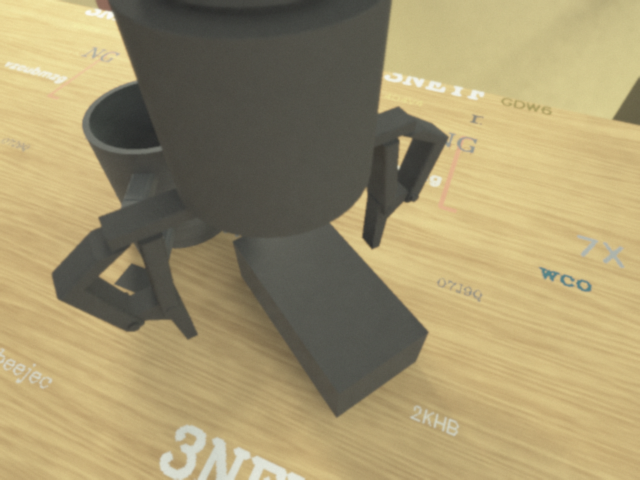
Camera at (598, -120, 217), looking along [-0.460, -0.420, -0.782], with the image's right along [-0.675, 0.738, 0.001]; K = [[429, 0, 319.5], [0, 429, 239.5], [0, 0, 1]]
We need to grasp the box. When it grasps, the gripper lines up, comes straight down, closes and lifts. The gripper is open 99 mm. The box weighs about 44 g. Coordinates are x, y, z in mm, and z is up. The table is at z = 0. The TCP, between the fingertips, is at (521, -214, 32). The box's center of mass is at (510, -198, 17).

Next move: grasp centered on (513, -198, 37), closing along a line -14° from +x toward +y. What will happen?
The fingers miss it, and close on air.
